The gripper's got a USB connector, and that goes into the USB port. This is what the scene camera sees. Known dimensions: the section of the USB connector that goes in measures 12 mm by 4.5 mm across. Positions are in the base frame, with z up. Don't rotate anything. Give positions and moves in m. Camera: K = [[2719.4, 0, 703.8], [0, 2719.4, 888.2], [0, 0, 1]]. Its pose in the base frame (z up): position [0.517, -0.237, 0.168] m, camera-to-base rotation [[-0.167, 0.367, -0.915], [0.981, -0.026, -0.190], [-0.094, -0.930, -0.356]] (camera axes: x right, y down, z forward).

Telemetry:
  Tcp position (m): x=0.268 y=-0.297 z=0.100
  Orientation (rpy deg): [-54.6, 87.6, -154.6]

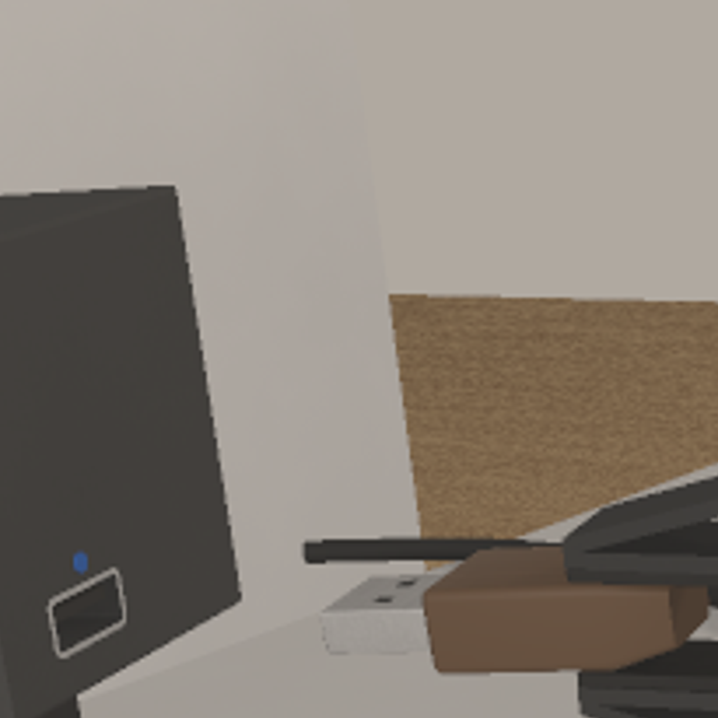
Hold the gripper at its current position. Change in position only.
x=0.000 y=0.000 z=0.000

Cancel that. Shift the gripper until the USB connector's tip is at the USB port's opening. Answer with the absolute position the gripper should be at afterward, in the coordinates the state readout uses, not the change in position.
x=0.267 y=-0.325 z=0.101
